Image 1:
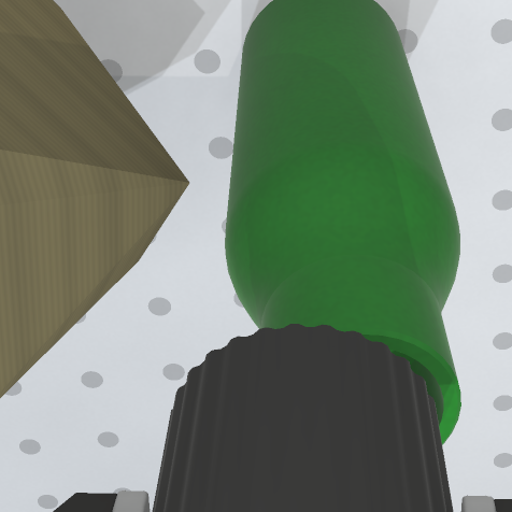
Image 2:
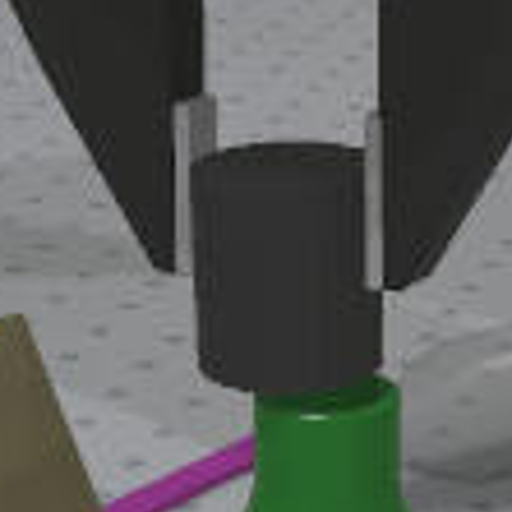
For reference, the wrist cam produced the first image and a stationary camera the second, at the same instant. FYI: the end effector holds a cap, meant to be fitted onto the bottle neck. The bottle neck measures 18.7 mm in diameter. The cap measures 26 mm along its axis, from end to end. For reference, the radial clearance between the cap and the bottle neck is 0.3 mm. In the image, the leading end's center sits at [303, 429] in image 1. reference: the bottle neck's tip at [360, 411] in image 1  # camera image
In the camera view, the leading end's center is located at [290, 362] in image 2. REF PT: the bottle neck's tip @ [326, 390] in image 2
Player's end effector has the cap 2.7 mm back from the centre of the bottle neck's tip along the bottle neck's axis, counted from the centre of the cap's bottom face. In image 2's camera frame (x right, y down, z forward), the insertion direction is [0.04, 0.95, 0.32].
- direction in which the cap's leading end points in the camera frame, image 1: [0.01, -0.45, 0.89]
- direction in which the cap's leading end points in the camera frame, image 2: [0.07, 0.95, 0.30]
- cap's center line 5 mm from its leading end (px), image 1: [303, 474]
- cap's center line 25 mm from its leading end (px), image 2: [283, 174]
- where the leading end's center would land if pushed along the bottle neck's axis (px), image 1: [303, 406]
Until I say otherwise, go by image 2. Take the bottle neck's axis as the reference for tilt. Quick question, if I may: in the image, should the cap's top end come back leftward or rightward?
It should come back 2° rightward.
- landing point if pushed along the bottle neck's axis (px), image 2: [290, 382]
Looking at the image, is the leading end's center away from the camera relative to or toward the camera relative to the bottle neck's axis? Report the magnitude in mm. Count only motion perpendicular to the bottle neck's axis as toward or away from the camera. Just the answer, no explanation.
away, 2.7 mm
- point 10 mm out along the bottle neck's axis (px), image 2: [326, 315]
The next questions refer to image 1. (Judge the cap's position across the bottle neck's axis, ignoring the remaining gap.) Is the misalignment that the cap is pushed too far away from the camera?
No
